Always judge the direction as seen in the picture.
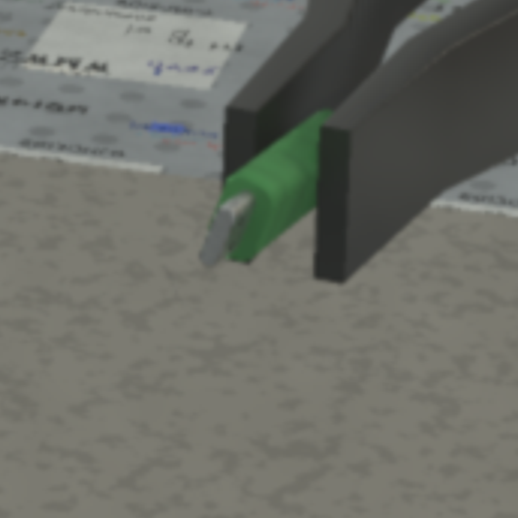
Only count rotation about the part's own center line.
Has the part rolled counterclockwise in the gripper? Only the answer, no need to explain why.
No
